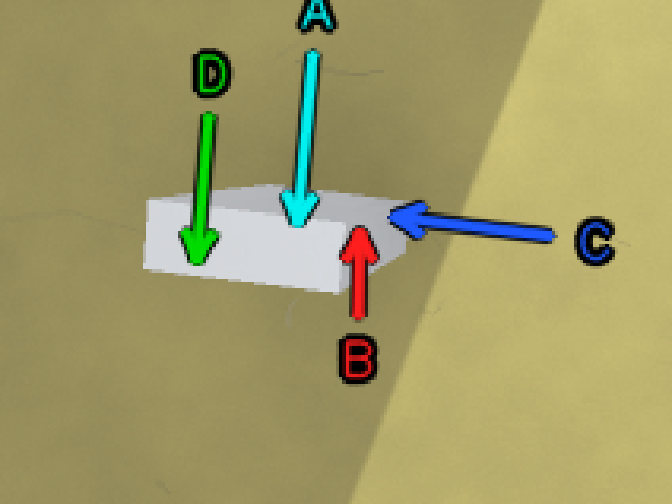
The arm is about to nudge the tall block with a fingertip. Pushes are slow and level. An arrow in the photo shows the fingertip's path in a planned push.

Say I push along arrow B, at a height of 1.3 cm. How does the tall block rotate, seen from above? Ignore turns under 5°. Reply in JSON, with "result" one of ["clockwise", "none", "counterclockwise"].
{"result": "counterclockwise"}
